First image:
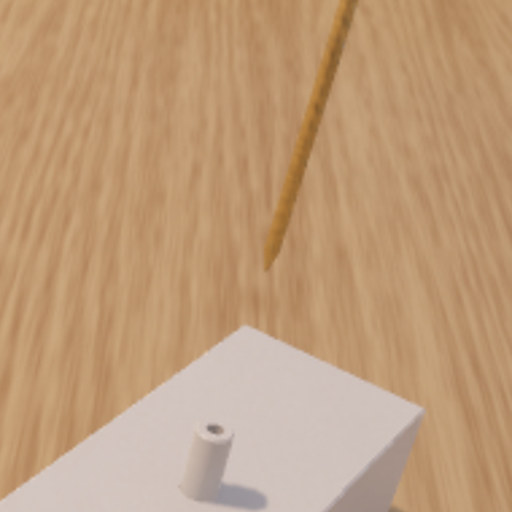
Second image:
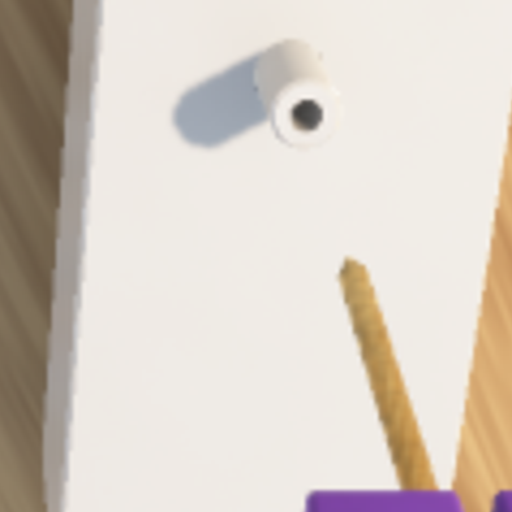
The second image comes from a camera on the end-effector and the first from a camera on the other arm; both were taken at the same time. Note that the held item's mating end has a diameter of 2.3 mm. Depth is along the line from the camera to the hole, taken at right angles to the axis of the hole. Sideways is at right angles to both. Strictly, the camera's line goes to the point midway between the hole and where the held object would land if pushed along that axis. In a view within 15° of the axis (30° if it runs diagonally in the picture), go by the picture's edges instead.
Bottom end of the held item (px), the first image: (265, 272)
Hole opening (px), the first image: (215, 429)
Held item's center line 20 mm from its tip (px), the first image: (304, 144)
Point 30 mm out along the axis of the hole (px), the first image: (262, 256)
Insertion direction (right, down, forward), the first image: [-0.18, 0.81, 0.56]
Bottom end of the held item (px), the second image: (347, 258)
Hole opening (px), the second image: (306, 115)
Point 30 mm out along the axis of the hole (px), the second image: (359, 244)
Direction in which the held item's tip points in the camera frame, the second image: [0.00, -0.50, 0.87]
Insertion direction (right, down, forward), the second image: [-0.02, -0.48, 0.88]
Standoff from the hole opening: 26.7 mm
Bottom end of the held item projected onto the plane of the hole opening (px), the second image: (302, 143)
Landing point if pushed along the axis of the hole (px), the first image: (223, 423)
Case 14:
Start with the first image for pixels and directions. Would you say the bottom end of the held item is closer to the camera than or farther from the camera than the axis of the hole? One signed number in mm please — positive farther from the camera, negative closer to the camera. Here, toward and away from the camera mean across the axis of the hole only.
2.2
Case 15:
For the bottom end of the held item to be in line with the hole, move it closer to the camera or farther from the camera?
Closer
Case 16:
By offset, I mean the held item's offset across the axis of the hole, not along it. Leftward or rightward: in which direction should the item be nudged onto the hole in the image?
Leftward
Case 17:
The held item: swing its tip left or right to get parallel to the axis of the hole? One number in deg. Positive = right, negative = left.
1.7
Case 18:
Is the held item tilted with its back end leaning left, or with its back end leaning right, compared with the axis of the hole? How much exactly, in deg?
1.7° right
